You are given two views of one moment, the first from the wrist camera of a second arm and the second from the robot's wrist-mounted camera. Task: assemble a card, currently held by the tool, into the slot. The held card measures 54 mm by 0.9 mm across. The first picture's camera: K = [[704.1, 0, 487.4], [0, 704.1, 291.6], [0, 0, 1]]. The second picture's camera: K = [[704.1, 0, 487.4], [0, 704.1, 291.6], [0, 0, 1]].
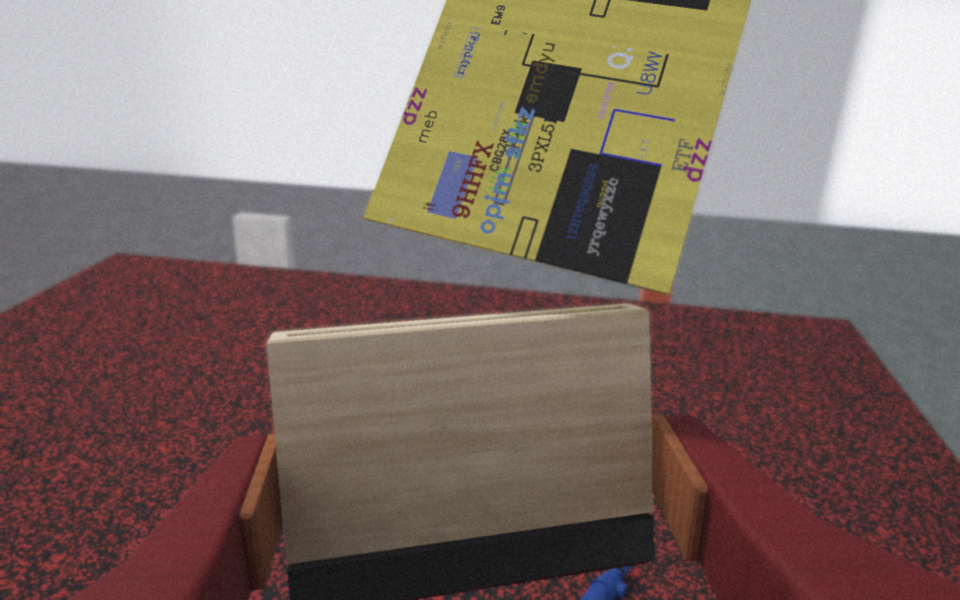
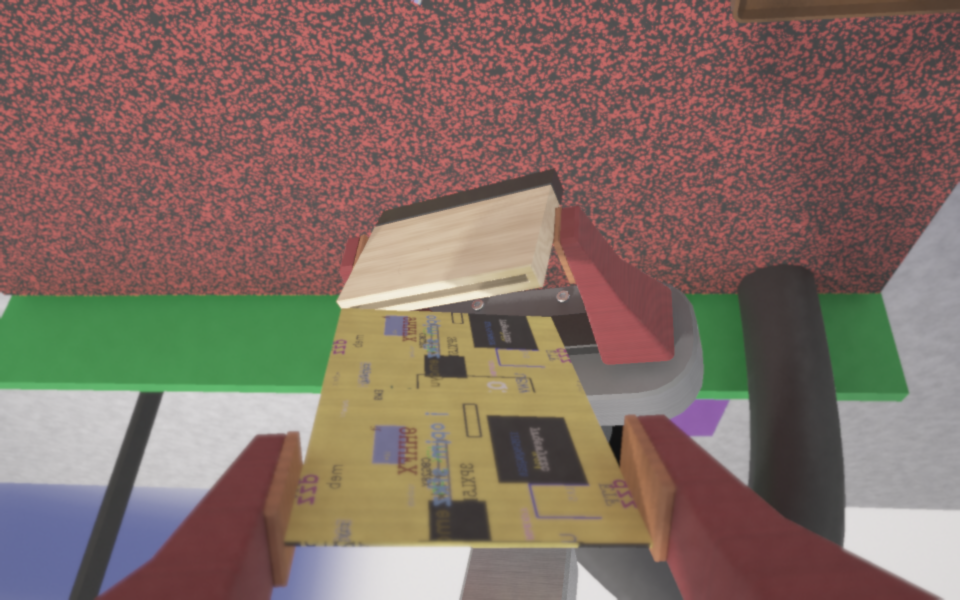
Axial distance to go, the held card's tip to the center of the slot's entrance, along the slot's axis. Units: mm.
10.2 mm
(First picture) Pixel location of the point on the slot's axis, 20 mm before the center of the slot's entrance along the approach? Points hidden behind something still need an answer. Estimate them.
(456, 196)
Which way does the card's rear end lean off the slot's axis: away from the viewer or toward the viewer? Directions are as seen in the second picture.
toward
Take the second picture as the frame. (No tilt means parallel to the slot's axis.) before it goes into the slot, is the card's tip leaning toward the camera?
no
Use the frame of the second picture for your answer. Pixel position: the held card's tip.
(448, 313)
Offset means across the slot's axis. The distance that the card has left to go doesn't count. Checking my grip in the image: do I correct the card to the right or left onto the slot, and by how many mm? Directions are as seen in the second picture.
Left, 5.2 mm
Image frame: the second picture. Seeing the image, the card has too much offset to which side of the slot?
The right
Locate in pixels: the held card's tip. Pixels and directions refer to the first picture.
(506, 254)
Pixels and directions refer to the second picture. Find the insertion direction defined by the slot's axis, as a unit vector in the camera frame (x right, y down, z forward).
[0.20, -0.68, 0.71]
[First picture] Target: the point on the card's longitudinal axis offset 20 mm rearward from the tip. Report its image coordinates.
(541, 147)
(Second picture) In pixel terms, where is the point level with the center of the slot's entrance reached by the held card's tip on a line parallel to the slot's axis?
(457, 287)
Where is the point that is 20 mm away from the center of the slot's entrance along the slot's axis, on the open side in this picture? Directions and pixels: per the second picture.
(413, 349)
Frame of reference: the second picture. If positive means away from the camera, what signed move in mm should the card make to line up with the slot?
+6.2 mm
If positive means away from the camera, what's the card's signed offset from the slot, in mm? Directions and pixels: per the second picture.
-6.2 mm
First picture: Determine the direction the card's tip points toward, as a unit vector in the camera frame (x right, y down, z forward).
[-0.31, 0.93, -0.20]
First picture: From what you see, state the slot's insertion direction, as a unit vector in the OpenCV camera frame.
[0.05, 0.99, 0.13]
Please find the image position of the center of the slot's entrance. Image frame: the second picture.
(433, 295)
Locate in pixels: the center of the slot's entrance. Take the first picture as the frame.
(463, 320)
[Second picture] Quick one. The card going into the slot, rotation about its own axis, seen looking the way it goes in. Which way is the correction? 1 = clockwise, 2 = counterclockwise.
2
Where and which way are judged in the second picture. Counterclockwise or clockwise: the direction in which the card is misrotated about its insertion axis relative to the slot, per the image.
clockwise
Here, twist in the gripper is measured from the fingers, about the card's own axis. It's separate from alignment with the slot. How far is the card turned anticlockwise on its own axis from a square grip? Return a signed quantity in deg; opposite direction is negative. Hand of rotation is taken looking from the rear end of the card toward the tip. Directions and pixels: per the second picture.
-5
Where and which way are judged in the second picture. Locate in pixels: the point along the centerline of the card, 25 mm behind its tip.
(453, 357)
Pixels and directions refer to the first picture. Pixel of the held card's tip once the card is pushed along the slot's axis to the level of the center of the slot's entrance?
(509, 315)
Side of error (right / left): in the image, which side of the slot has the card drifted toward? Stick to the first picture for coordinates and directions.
Right
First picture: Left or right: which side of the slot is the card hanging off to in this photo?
right
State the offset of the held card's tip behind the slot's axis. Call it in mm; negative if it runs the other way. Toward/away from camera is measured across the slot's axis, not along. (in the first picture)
2.8
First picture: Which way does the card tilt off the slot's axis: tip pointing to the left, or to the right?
left
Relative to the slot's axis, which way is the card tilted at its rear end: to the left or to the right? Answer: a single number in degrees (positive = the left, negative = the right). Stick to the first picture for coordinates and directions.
-21
